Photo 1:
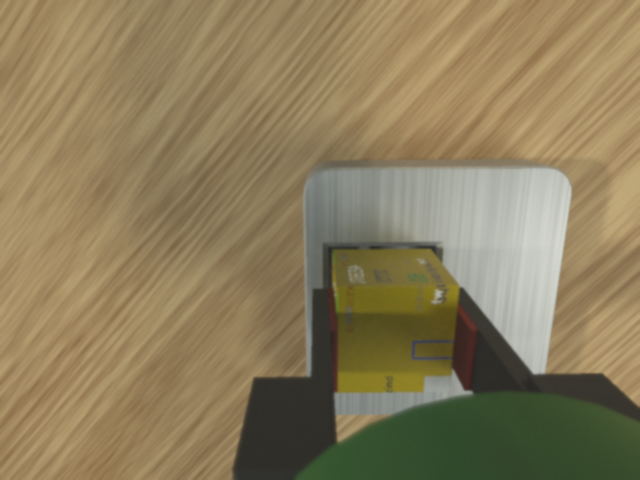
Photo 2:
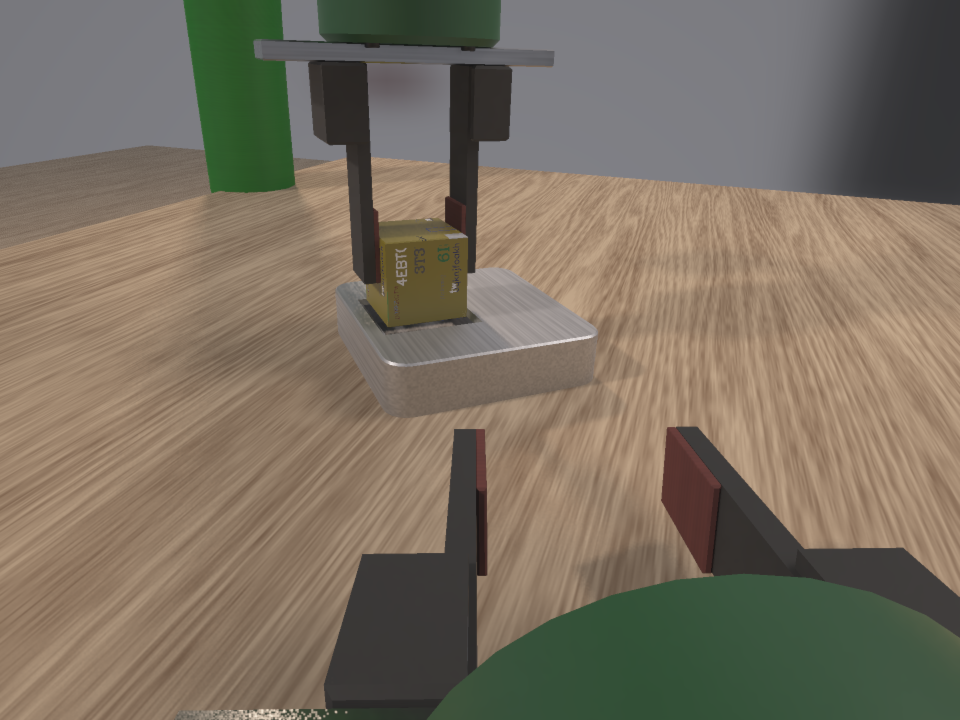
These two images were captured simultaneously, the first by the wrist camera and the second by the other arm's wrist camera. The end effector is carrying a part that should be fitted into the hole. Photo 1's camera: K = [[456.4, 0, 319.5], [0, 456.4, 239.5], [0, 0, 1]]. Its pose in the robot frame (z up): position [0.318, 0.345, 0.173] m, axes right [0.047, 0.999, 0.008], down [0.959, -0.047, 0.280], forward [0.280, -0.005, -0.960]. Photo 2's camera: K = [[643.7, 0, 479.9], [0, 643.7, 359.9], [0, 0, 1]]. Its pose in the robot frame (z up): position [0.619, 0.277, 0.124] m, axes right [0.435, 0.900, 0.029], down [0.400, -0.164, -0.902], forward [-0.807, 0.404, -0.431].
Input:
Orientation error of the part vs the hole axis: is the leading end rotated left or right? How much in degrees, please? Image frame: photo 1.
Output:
0 degrees

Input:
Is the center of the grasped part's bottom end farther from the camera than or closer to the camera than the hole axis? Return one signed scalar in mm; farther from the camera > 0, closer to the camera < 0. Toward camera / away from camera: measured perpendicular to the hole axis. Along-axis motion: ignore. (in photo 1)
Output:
-1.8

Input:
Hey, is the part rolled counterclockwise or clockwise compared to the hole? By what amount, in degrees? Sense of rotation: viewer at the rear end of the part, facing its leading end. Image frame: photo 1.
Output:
0 degrees
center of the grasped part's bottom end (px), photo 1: (379, 294)
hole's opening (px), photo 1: (381, 298)
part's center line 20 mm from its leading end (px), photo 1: (388, 320)
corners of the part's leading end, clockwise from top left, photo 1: (332, 249), (430, 248), (424, 336), (332, 337)
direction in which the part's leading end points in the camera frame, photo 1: [-0.01, -0.28, 0.96]
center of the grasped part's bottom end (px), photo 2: (415, 308)
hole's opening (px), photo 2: (418, 310)
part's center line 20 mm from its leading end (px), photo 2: (414, 262)
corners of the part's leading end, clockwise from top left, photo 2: (366, 300), (438, 292), (466, 317), (388, 328)
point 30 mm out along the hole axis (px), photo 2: (417, 239)
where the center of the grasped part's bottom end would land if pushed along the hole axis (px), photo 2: (415, 309)
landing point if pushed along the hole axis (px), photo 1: (379, 294)
